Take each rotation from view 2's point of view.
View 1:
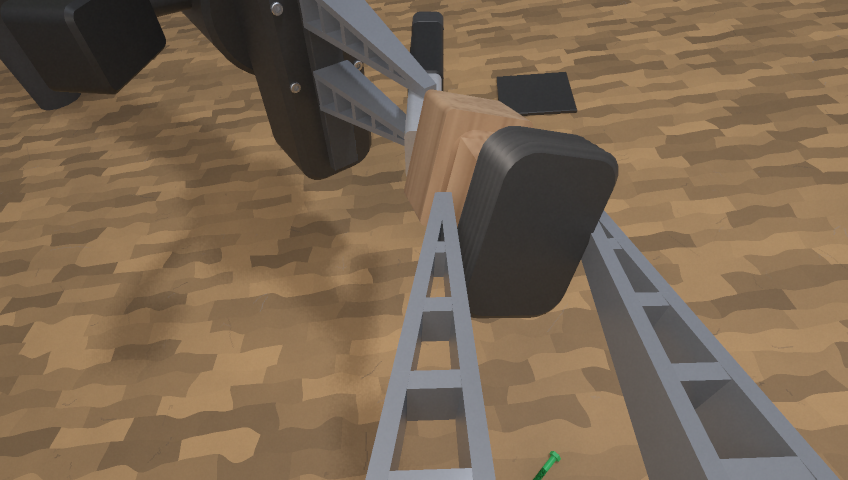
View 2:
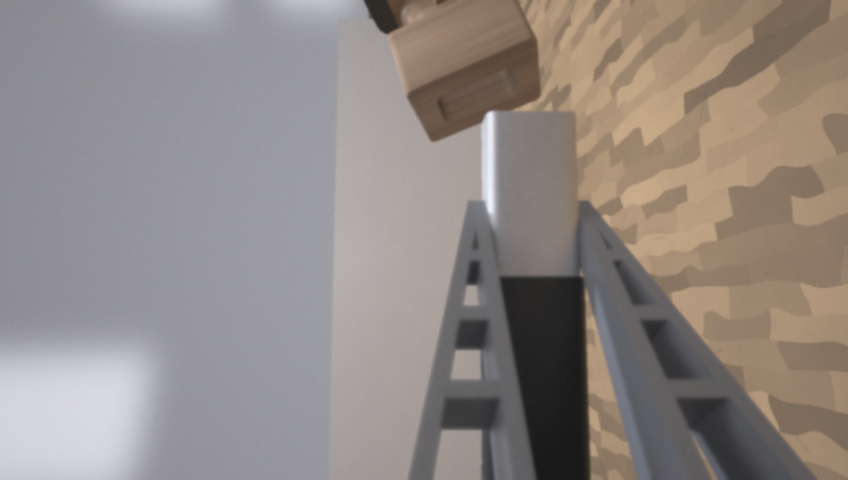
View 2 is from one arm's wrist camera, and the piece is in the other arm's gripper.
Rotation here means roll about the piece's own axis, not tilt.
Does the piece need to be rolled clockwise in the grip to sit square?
Yes
